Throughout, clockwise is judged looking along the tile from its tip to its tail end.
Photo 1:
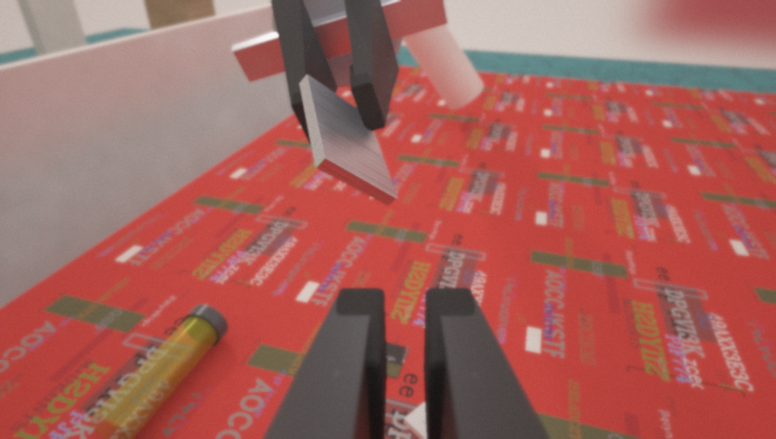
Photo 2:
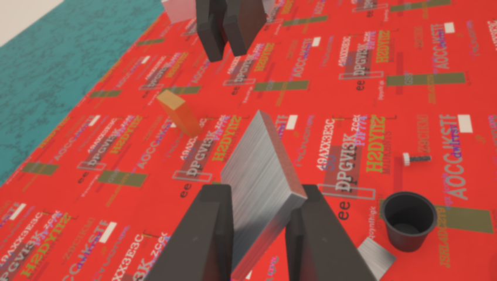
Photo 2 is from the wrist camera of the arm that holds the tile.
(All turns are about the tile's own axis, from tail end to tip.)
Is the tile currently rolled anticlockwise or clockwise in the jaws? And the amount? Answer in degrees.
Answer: 30.7 deg anticlockwise
